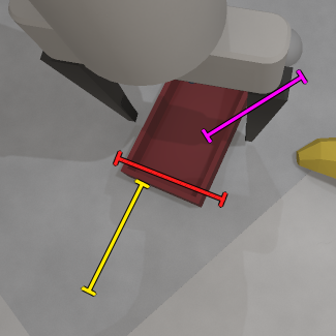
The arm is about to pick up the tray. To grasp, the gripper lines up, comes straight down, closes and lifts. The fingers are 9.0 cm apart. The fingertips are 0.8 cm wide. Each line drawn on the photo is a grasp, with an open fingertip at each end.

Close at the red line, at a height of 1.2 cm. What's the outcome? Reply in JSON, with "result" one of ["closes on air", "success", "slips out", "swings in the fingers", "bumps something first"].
{"result": "success"}
